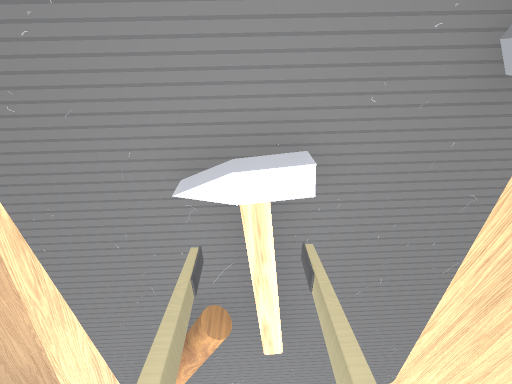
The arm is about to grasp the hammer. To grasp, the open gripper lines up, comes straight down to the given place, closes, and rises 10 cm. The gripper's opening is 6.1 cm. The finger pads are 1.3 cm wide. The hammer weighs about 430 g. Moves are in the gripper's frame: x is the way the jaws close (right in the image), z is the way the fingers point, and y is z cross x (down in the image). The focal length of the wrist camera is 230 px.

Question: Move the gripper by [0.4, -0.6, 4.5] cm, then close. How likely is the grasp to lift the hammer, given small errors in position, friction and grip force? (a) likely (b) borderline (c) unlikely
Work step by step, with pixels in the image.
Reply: Open fingertips: [216, 205] and [295, 203]
Their height above the table: 1.1 cm
Way in: clear.
The fingers overlap it by 0.8 cm from their tips.
Width at the pads: 2.3 cm
Once gripped, the pads press on it about 5° from head-on.
Weight: about 430 g
Center of mass: [258, 196], 0.8 cm horizontally from the middle of where it's gripped
The pads can hold that.
Answer: a
